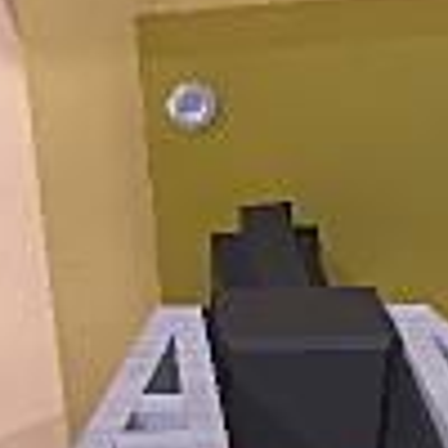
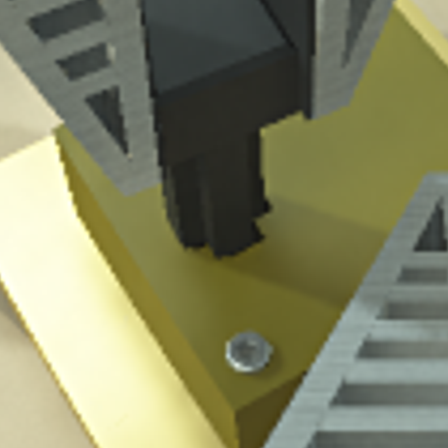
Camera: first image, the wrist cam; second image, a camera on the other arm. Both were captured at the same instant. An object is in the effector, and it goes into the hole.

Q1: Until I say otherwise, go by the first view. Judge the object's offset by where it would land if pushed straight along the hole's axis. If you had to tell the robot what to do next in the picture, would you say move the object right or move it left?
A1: I'd say move it right.
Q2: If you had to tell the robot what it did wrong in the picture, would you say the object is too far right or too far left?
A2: I'd say it's too far left.
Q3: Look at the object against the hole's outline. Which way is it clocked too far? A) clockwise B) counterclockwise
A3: A
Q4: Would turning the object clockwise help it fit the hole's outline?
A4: No.
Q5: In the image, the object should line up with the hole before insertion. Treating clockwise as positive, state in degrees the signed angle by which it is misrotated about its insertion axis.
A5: +5.6°
